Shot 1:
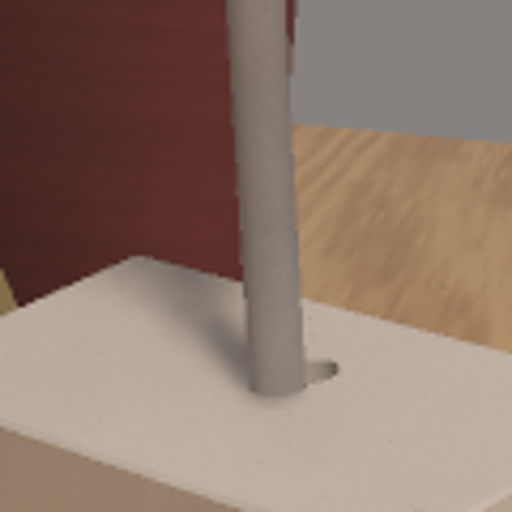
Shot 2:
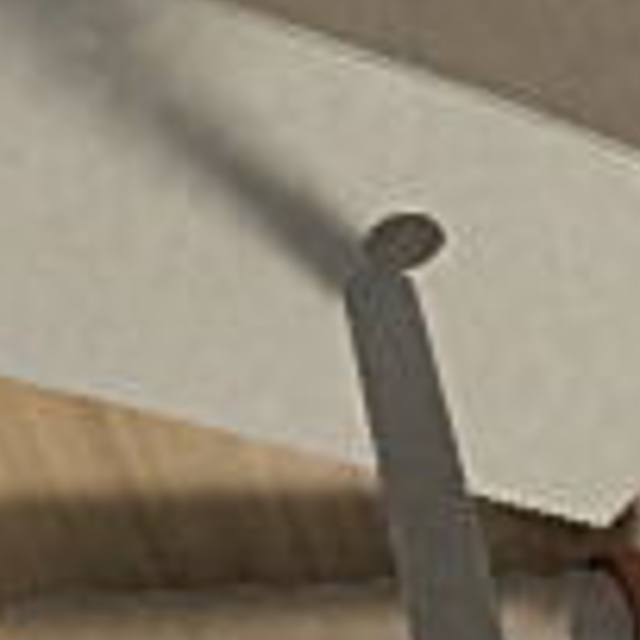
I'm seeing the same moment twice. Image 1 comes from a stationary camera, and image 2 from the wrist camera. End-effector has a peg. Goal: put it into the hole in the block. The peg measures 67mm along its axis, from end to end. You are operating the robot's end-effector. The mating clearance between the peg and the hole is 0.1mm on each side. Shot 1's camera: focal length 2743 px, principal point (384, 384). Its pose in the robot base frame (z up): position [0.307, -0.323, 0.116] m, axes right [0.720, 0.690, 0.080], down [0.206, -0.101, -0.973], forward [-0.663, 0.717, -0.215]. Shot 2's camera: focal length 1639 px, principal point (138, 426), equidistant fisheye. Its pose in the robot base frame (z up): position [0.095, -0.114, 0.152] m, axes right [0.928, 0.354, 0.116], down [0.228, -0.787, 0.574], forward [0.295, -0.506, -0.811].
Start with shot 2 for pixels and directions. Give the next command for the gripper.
Tilt the peg's tail end 3° to the left and 7° away from the viewer, pivoting on its tip. Shift the peg 2.2 mm to the right and 4.3 mm toward the viewer. Then push it straight in.
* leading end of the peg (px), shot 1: (278, 387)
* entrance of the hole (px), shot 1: (311, 371)
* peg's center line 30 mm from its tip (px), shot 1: (258, 52)
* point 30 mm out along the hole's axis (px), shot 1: (267, 52)
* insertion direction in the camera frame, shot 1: [0.11, 0.91, 0.40]
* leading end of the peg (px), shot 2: (380, 298)
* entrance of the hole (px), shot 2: (404, 241)
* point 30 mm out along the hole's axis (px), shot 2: (471, 638)
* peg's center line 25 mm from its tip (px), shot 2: (445, 580)
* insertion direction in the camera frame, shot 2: [-0.01, -0.77, 0.64]
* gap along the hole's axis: 0.5 mm
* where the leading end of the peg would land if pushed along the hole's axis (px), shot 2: (379, 292)
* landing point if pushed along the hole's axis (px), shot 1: (278, 392)
